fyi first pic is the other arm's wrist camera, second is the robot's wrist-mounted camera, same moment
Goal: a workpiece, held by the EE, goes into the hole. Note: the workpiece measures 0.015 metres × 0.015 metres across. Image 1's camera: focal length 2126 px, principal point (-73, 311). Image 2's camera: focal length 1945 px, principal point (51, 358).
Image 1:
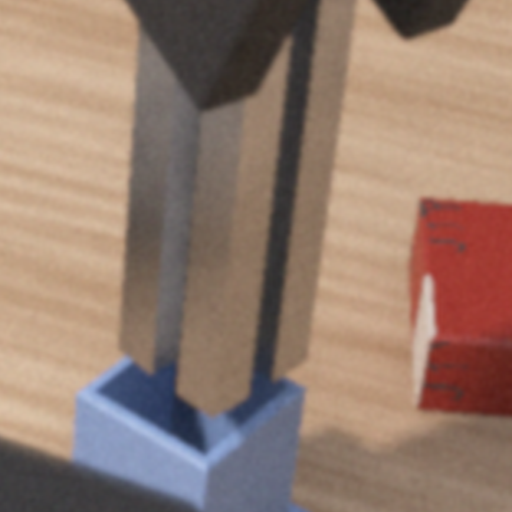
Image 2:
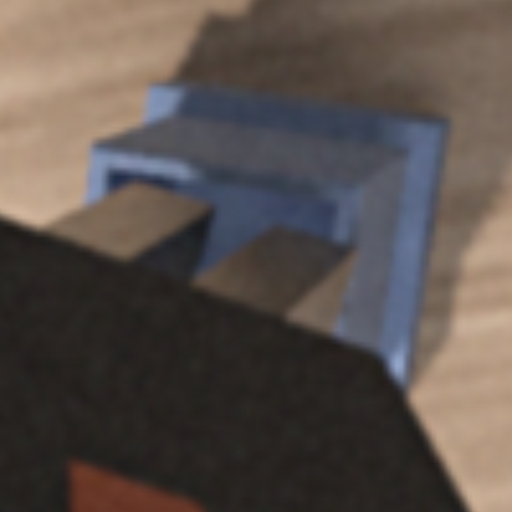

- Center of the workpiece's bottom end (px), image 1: (212, 355)
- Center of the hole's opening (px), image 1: (191, 388)
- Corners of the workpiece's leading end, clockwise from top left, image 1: (117, 349), (211, 295), (307, 360), (212, 418)
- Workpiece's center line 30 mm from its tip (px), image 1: (234, 136)
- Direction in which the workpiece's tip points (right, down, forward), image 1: [0.01, 0.77, 0.64]
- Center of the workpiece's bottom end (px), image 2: (216, 324)
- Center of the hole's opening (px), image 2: (206, 300)
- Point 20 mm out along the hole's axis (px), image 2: (122, 362)
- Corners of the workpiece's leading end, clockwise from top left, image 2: (135, 181), (359, 247), (297, 466), (83, 396)
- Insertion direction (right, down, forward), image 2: [0.32, -0.21, 0.92]
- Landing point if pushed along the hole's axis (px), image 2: (239, 306)
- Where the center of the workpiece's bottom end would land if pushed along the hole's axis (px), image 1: (207, 397)
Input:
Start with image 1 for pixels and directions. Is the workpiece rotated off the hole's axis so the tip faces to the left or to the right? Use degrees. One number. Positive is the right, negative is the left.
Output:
0
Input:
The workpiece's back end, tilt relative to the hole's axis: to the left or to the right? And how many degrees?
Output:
0°
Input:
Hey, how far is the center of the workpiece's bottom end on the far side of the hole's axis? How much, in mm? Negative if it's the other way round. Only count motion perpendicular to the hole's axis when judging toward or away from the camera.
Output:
-1
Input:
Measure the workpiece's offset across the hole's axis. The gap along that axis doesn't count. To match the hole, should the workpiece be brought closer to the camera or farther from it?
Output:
Farther
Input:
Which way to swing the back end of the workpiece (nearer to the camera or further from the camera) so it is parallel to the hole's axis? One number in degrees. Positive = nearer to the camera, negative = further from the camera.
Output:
0
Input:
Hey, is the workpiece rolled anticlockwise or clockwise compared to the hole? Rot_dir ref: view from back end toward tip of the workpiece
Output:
Clockwise
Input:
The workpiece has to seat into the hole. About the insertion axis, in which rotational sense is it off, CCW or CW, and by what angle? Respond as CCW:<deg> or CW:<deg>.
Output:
CW:8
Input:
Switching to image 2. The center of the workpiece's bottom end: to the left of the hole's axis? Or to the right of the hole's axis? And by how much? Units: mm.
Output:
Right, 2 mm
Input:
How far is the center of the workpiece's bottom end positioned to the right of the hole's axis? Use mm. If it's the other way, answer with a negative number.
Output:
2
